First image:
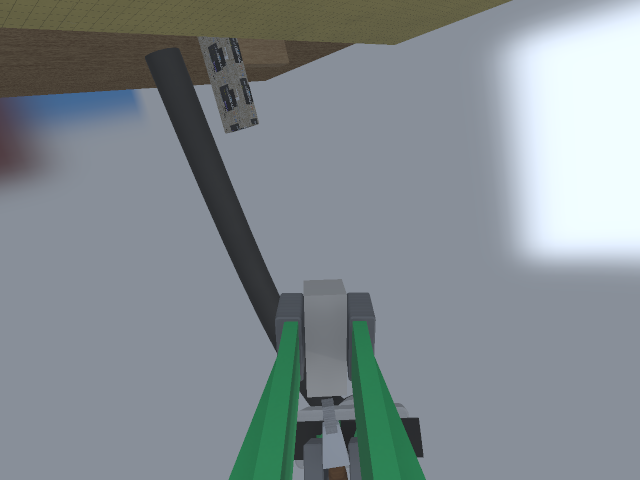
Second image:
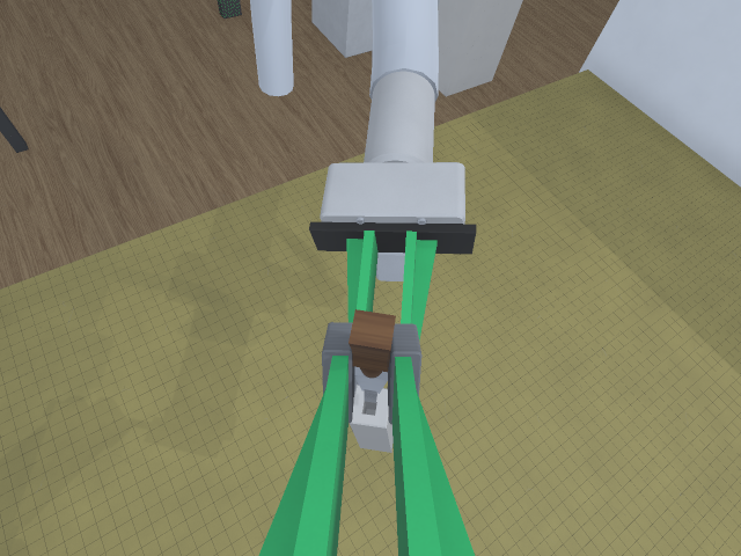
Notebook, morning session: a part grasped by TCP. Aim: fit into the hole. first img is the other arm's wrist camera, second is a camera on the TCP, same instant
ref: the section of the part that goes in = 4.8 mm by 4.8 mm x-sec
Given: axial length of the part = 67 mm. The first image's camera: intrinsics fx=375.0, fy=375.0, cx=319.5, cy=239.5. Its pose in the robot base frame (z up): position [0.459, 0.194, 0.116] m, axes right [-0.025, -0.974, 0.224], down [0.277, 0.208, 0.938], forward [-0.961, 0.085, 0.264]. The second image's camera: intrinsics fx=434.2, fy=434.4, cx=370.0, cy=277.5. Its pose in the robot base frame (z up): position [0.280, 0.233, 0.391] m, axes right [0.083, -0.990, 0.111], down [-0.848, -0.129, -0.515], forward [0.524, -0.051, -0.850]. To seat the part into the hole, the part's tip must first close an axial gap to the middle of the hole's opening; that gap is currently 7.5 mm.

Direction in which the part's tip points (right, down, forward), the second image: [0.00, 0.50, 0.87]
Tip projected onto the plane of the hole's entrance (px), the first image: (327, 386)
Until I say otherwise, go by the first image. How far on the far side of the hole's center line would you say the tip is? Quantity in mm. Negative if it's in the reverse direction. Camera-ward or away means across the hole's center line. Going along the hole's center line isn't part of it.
-2.4
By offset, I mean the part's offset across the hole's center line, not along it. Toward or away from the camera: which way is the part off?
Toward the camera
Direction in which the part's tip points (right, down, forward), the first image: [-0.12, -0.95, -0.30]
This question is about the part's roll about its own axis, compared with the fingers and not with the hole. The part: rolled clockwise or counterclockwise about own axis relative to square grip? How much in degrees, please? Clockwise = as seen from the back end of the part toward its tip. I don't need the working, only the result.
Clockwise, 8.5°
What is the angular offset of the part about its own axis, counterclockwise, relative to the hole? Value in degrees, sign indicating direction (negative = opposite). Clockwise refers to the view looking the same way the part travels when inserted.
-0.5
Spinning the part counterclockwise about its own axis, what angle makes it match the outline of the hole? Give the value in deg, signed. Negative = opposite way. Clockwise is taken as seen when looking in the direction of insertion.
0.5
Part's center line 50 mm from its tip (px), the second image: (372, 352)
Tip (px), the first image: (327, 402)
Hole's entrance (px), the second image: (369, 407)
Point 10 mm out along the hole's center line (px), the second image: (367, 399)
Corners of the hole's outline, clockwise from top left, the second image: (364, 400), (377, 402), (374, 415), (361, 413)
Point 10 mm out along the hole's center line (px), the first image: (324, 404)
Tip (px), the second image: (371, 396)
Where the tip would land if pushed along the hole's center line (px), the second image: (372, 402)
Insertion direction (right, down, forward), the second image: [0.09, 0.57, 0.82]
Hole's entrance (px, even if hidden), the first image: (324, 382)
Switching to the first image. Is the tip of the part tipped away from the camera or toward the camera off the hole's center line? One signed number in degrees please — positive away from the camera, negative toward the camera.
-4.1
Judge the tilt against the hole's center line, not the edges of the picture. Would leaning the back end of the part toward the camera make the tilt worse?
No
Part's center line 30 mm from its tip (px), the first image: (335, 459)
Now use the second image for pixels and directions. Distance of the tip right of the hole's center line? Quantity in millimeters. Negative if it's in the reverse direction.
1.9
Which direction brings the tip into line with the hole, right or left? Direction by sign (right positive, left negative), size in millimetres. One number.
-1.9
